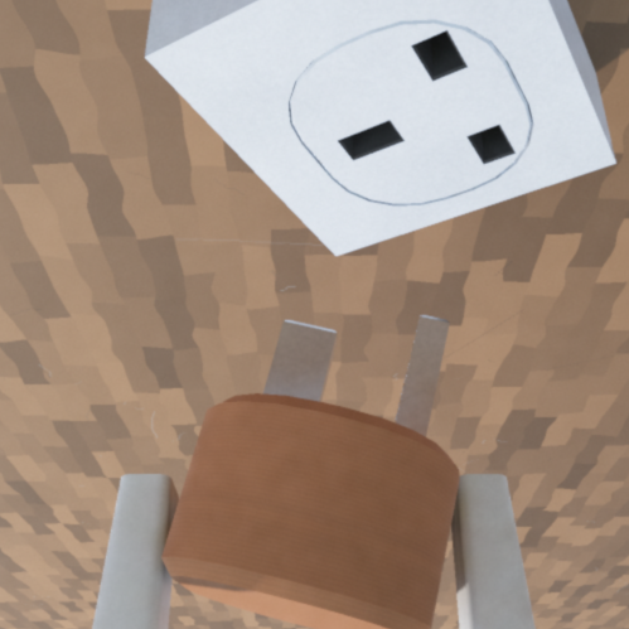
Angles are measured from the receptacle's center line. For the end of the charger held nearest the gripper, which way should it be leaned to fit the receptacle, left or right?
right
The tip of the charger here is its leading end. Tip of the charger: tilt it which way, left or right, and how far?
15° to the left
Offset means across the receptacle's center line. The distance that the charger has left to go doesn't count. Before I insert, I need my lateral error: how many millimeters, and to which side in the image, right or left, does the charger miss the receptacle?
10 mm, left
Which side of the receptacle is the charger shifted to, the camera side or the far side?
The far side, 5 mm.
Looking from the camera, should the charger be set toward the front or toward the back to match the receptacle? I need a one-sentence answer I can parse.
It should be set toward the front.
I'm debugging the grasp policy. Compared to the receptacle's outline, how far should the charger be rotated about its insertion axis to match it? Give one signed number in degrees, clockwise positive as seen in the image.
-30°
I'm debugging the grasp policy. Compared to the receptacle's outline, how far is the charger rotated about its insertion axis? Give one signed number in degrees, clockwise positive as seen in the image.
30°
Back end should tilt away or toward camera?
toward
